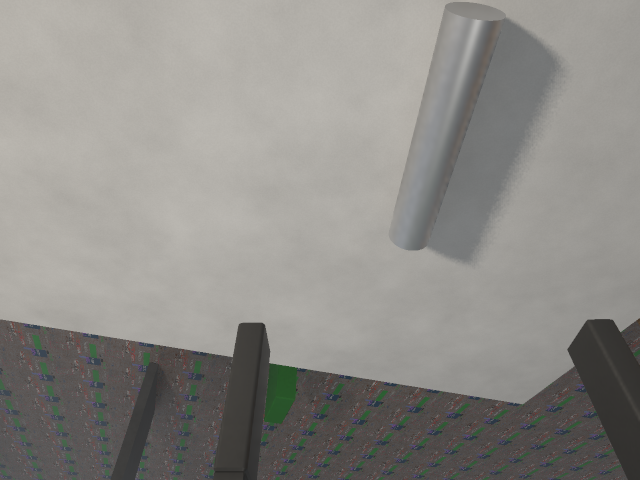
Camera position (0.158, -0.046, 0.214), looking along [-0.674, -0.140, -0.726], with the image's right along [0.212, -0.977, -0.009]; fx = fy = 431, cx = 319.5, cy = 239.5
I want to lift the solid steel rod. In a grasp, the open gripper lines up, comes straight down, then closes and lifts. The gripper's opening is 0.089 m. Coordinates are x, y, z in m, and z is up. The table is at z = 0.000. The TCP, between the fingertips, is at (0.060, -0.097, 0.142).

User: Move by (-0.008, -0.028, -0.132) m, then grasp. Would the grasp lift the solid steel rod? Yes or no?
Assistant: Yes

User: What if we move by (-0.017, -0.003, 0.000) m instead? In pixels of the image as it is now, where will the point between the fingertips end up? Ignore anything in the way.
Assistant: (409, 367)
